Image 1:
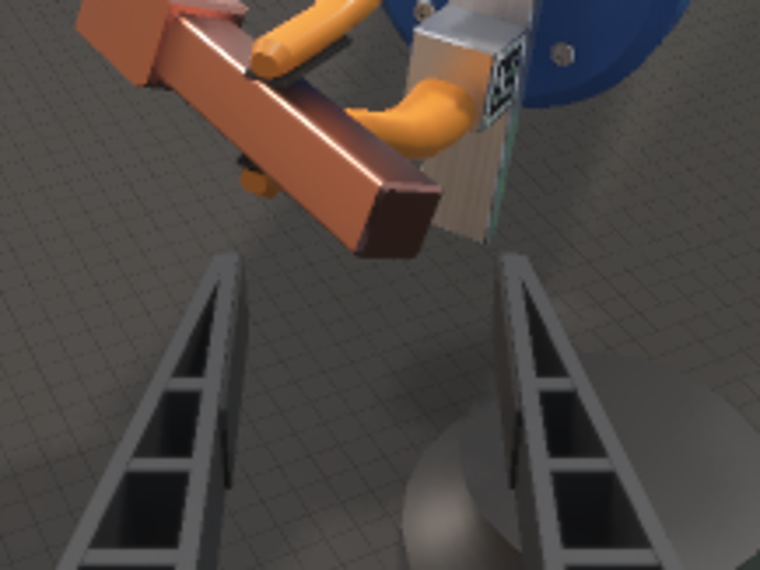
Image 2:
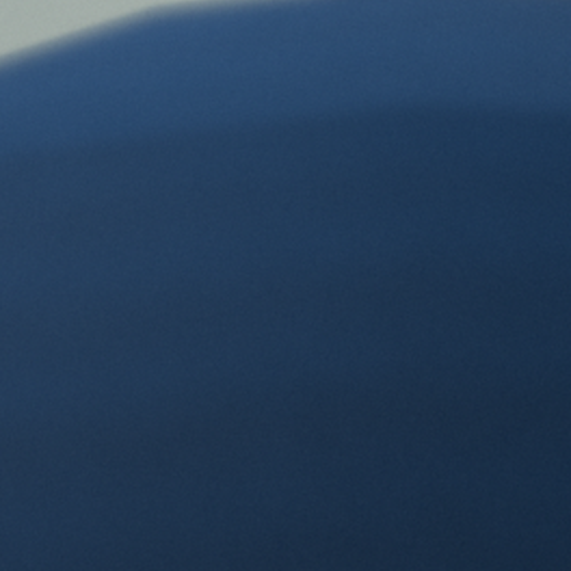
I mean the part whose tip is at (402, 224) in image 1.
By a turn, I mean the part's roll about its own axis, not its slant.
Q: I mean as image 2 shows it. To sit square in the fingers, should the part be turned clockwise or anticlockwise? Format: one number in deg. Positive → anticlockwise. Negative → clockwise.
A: -15

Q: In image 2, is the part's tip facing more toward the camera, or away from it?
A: away

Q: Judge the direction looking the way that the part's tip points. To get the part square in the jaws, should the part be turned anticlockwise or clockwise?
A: clockwise

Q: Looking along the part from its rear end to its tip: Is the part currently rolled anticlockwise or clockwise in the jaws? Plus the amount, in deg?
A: anticlockwise, 15 degrees

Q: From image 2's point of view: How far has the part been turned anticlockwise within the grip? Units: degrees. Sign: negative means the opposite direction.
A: 15
